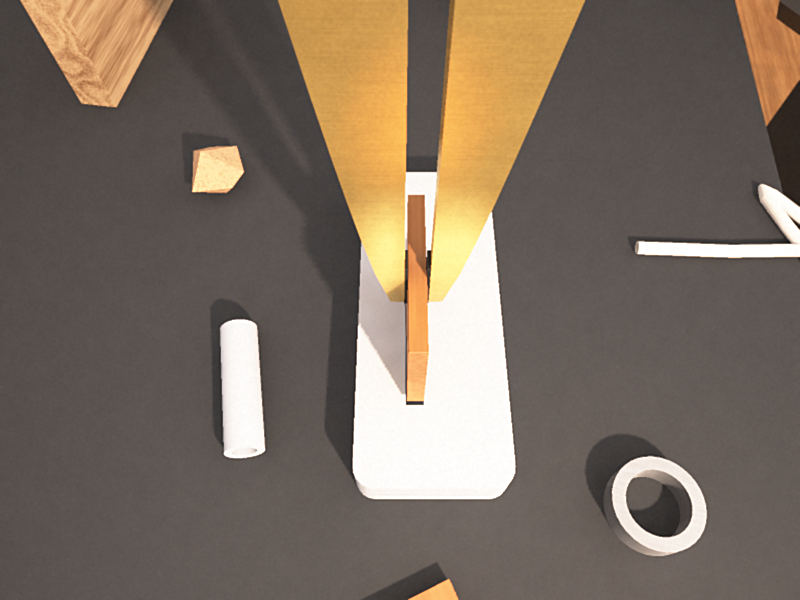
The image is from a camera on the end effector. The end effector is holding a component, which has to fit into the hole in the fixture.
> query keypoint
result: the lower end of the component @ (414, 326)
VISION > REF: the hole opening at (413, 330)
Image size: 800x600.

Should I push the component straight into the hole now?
Yes. It's lined up and straight, so push it straight in.
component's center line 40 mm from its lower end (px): (417, 268)
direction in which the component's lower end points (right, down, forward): [0.00, 0.49, 0.87]
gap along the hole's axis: 3 mm
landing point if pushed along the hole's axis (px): (414, 329)
